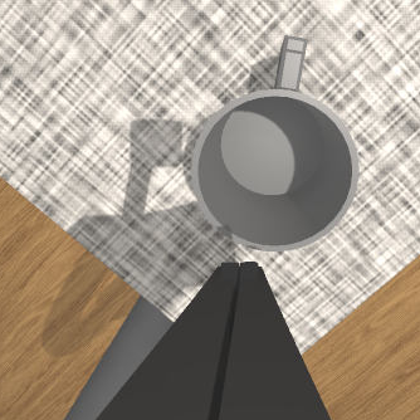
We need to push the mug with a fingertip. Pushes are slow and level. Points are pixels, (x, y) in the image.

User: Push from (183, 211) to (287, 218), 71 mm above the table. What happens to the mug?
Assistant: It slides, and turns counterclockwise by about 40° (seen from above).
